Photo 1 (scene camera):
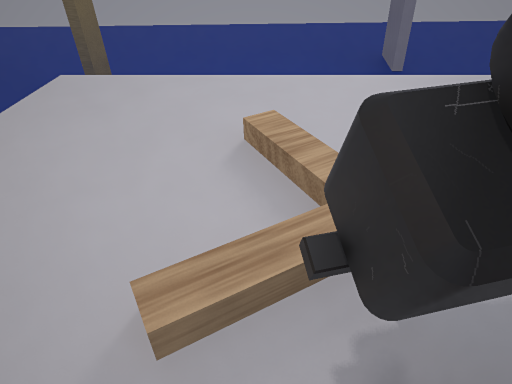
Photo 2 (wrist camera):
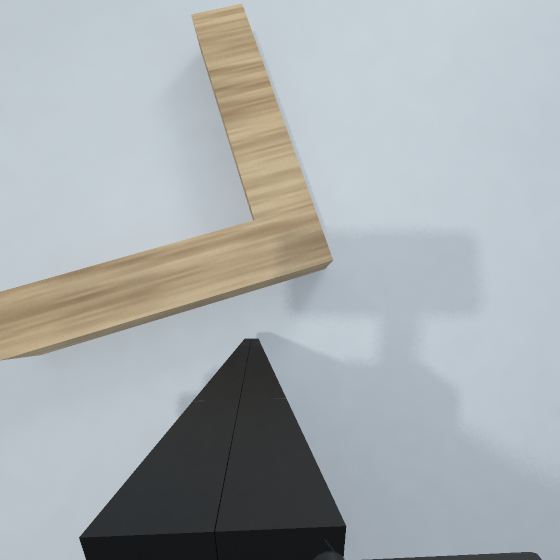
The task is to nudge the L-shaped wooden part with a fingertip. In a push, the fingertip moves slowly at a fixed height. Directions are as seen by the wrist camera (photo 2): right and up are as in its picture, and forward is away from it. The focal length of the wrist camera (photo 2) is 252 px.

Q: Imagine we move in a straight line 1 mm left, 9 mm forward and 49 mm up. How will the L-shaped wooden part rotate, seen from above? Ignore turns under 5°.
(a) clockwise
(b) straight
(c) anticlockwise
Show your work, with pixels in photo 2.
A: The push goes from (252, 351) to (251, 244).
In photo 2, it goes mostly up.
The center of mass is at (211, 201).
The push's line passes right of the center of mass.
Pushing up, right of the center of mass, turns it counterclockwise.
Answer: c

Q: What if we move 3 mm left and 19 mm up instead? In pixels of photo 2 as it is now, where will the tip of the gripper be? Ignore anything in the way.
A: (245, 309)

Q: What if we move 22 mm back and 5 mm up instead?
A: (245, 355)

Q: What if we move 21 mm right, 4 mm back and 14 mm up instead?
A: (299, 321)
